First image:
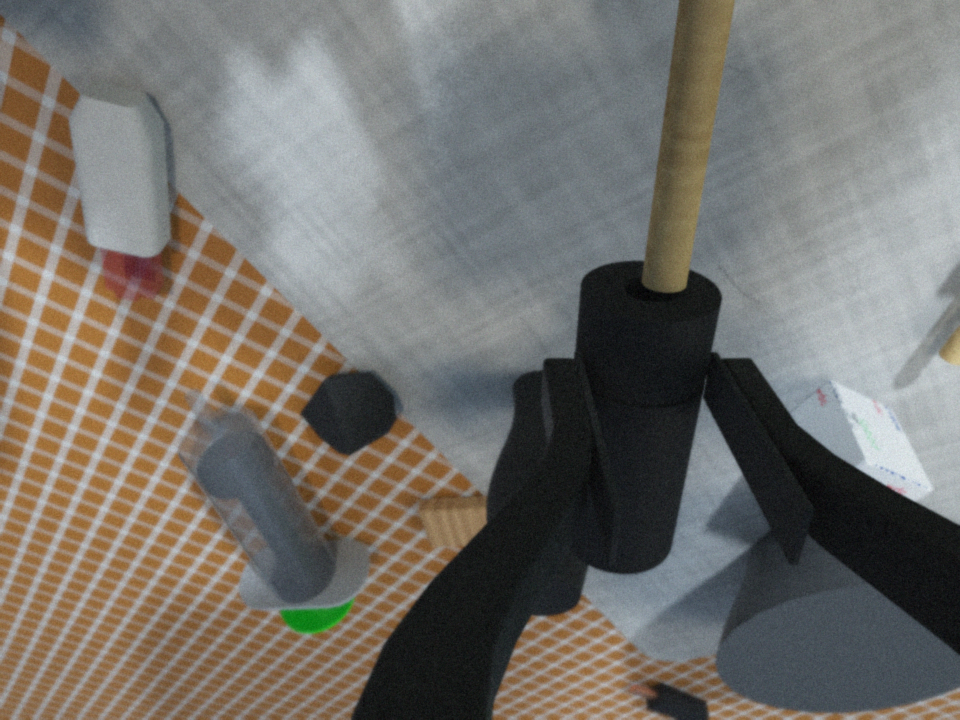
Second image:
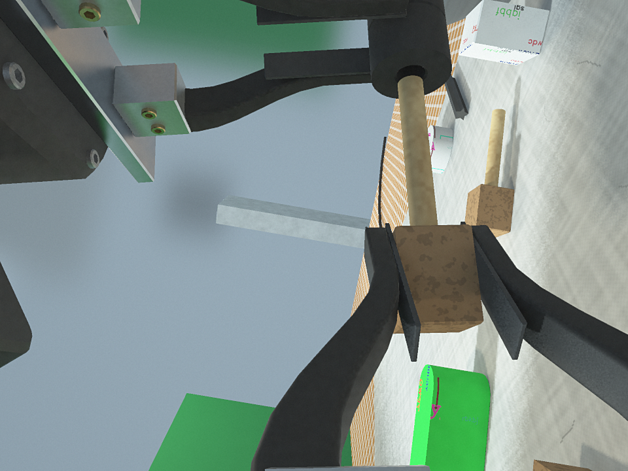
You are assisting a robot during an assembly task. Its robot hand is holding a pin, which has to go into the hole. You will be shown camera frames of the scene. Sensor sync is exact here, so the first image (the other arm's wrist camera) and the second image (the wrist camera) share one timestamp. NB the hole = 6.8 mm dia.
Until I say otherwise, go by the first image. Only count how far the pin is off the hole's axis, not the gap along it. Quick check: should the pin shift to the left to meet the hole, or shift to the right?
It should shift to the left.
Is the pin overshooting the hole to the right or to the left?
right
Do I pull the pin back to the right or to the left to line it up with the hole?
left
